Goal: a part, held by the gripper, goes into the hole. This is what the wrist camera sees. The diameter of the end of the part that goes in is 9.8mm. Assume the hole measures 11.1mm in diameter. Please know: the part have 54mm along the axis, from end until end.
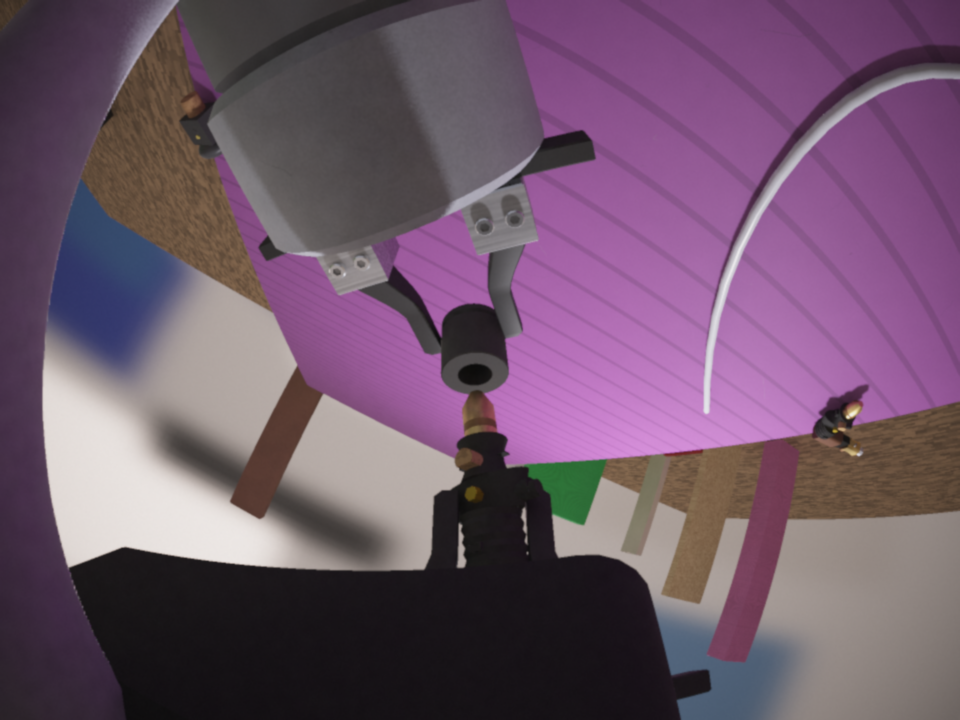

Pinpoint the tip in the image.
x=476, y=394
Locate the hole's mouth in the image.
x=475, y=375
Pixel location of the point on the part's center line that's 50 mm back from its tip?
x=496, y=556
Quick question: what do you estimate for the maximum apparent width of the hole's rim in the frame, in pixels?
35 px
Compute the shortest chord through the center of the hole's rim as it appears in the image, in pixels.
22 px
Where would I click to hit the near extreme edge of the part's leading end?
x=476, y=390
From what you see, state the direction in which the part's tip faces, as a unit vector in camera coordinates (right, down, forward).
[-0.12, -0.78, 0.61]
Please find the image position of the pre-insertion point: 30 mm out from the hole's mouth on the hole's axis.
x=479, y=458
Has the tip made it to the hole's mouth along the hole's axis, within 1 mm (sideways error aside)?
No
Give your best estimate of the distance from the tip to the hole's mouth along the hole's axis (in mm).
7.8 mm
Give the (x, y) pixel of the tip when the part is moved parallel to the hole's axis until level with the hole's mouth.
x=475, y=374
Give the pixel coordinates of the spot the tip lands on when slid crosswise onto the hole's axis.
x=476, y=394
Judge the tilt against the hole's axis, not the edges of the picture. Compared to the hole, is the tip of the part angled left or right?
Left.
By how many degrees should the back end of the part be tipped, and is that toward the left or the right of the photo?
3°, toward the left.
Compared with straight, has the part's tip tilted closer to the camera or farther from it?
Closer to the camera.
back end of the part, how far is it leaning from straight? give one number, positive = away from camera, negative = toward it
+4°
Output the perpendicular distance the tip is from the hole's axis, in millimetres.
0.2 mm
